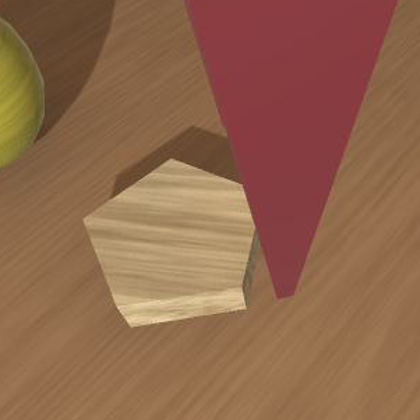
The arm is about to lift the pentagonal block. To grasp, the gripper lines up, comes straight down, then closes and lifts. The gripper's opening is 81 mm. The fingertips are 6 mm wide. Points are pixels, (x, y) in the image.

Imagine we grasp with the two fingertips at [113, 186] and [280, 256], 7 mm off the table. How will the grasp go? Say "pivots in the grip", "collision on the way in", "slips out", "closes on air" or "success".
success
